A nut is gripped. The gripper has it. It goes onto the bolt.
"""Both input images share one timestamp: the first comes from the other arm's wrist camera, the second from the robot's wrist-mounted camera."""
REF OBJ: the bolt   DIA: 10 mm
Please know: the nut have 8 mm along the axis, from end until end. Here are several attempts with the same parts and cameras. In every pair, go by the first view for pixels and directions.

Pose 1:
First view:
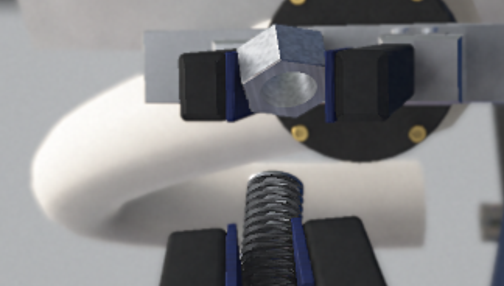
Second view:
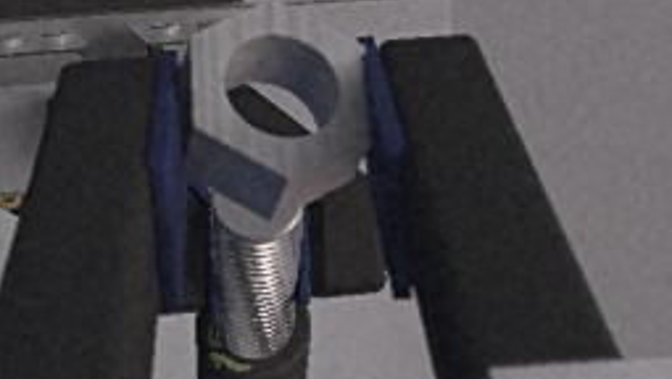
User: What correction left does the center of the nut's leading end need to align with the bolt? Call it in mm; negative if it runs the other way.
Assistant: 1

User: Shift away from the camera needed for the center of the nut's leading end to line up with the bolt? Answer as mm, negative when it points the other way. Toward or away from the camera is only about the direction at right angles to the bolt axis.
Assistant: -5

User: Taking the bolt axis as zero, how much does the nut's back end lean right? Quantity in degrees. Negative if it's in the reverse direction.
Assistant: -10
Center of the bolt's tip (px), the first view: [275, 184]
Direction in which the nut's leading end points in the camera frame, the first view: [0.08, 0.79, -0.60]

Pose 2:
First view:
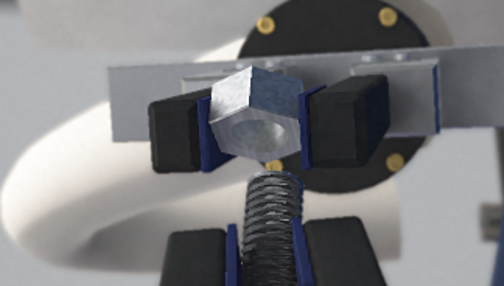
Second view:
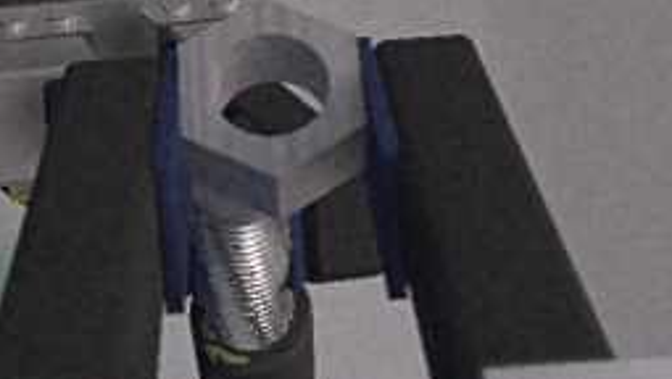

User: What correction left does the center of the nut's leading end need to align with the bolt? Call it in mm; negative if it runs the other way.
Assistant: -4

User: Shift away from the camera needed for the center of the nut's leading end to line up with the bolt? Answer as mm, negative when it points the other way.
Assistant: -2

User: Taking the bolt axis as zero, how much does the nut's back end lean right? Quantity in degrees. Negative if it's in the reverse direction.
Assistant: 0
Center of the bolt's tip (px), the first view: [275, 184]
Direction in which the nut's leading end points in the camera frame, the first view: [-0.09, 0.82, -0.57]

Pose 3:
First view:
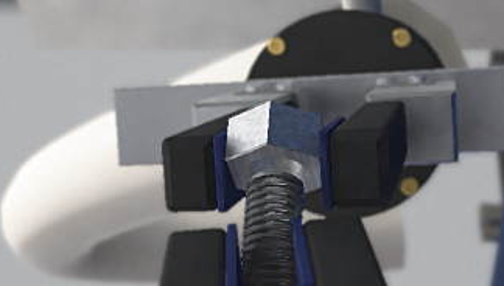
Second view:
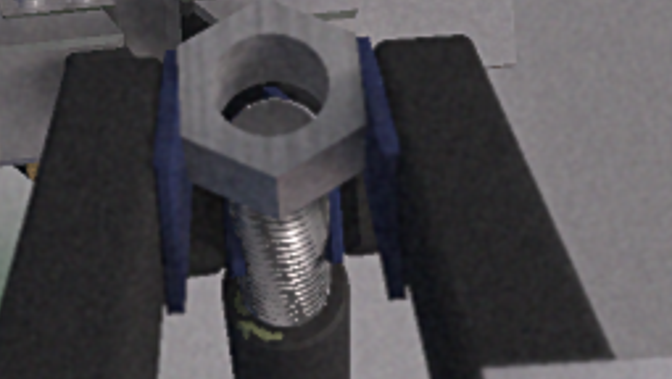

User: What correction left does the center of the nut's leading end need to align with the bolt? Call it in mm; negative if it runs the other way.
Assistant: 0

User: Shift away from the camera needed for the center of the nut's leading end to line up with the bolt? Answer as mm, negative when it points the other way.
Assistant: 0

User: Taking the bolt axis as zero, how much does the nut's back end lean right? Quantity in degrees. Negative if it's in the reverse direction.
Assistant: 0
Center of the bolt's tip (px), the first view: [275, 184]
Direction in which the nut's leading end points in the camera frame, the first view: [-0.09, 0.82, -0.57]

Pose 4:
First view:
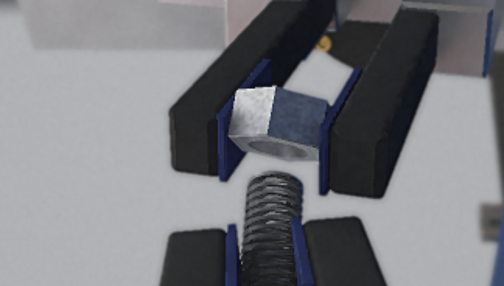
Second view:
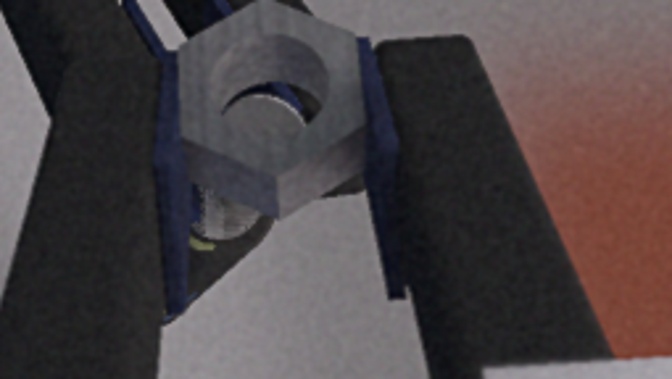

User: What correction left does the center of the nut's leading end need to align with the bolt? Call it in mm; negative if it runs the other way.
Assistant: 0

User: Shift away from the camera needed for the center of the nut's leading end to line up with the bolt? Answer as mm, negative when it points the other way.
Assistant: 0

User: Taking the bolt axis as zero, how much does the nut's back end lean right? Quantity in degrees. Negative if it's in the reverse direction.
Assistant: 6
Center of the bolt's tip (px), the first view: [275, 184]
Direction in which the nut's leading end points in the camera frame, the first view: [-0.19, 0.95, -0.24]
